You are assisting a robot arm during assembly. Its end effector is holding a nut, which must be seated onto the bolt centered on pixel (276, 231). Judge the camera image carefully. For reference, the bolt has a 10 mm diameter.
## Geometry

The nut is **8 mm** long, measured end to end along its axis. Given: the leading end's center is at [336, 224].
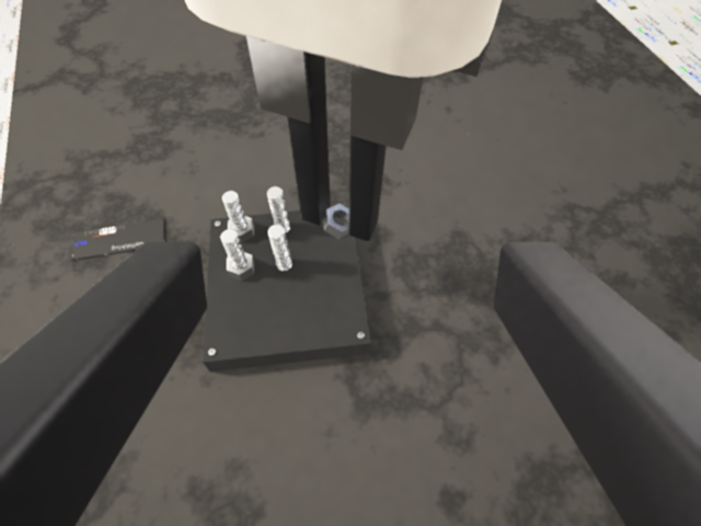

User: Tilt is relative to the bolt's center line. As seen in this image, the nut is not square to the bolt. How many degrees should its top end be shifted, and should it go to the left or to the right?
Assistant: 17.4 degrees, to the left
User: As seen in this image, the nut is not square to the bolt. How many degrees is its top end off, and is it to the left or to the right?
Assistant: 17.4 degrees, to the right
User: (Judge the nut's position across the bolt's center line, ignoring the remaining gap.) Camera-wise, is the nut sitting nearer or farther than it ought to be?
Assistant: nearer
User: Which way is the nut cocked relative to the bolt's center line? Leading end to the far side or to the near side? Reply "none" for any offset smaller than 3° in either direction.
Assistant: far side
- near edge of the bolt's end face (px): [276, 237]
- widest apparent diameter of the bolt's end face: 16 px
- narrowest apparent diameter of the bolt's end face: 13 px
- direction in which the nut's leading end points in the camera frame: [-0.31, 0.41, 0.86]
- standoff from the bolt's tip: 6.9 mm
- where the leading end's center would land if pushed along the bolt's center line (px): [337, 231]
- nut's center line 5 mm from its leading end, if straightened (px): [336, 219]
